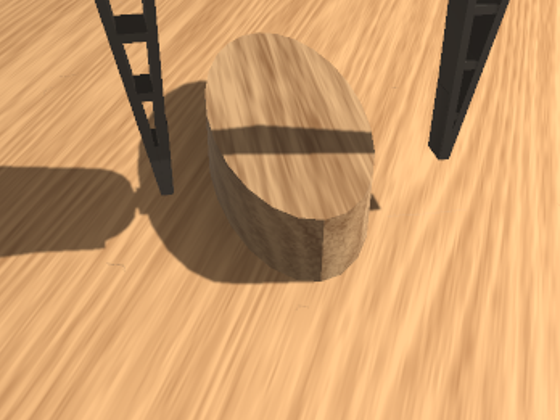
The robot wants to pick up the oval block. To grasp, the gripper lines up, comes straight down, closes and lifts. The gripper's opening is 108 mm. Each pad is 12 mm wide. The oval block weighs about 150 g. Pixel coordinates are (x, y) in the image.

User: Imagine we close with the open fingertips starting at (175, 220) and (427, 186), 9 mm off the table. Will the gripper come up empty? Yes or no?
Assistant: No
